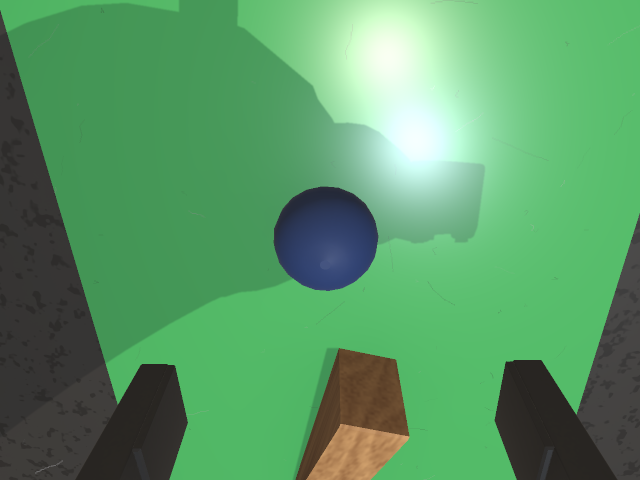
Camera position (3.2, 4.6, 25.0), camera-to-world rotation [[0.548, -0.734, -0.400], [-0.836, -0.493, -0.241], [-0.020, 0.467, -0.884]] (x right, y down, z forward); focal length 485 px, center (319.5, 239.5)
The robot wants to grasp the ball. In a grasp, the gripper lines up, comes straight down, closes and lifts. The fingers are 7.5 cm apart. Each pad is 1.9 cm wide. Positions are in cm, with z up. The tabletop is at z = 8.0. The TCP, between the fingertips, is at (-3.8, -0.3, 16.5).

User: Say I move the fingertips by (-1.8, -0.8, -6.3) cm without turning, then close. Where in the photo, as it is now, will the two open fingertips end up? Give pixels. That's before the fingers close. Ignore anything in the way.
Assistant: (226, 305) and (429, 302)

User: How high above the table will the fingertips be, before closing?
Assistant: 2.2 cm

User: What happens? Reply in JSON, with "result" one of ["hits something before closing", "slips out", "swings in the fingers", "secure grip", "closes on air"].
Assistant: {"result": "slips out"}

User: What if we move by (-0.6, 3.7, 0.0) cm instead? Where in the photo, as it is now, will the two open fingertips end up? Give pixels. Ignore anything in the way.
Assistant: (22, 343) and (354, 339)

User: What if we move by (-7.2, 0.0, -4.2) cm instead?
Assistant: (129, 427) and (328, 425)
